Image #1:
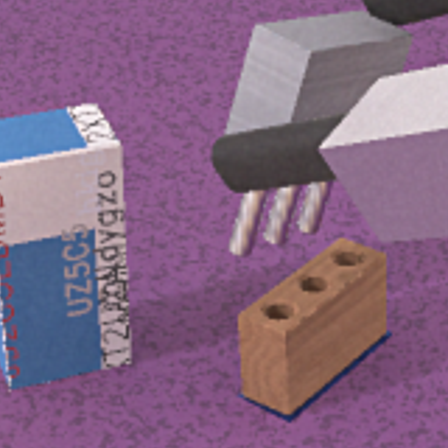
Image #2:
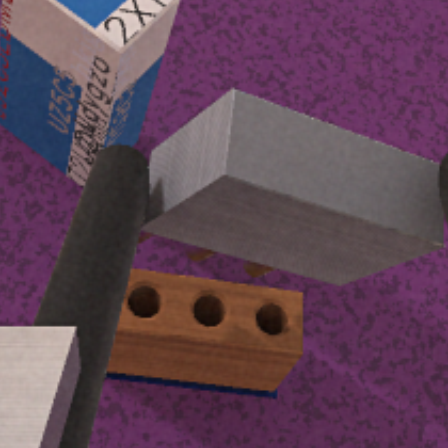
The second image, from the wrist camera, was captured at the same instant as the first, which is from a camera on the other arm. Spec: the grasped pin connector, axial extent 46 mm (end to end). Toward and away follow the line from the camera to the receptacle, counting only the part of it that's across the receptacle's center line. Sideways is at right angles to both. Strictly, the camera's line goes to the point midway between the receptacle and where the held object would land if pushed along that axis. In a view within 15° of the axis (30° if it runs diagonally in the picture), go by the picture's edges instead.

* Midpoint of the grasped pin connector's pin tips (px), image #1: [274, 239]
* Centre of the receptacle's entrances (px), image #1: [314, 282]
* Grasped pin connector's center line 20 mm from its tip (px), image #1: [301, 150]
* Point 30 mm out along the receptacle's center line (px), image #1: [311, 155]
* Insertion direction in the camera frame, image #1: [0.02, 0.81, 0.58]
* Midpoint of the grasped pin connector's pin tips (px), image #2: [196, 248]
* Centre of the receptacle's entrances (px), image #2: [210, 309]
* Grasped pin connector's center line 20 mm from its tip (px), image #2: [252, 218]
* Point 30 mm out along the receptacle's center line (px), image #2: [250, 233]
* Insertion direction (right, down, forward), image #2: [-0.27, 0.62, 0.74]
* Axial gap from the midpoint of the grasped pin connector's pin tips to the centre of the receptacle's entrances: 1.14 cm
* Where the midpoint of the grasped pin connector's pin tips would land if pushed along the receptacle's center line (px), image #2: [183, 275]
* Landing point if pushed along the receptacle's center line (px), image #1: [276, 285]

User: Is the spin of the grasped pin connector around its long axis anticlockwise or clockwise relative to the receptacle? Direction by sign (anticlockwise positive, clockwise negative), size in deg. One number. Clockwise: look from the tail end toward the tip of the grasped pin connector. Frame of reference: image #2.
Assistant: 0

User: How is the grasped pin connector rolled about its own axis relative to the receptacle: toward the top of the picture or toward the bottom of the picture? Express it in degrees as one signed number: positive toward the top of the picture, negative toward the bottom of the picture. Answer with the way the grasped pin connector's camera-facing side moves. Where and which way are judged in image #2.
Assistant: 0

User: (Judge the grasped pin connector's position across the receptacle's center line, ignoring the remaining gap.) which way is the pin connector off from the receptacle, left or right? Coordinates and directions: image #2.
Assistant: left

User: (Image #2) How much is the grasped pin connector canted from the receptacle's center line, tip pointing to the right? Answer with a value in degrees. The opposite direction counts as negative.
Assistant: -19

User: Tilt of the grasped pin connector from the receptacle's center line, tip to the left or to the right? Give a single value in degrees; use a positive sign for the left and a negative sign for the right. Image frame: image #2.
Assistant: 19

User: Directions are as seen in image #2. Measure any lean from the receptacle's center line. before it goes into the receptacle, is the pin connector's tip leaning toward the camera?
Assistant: no

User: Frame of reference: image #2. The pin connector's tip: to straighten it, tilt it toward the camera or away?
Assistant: Toward, by 3°.

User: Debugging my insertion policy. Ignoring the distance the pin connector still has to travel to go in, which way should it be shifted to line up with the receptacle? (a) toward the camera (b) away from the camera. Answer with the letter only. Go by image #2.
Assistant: a

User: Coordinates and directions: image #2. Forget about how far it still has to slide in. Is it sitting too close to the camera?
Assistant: No
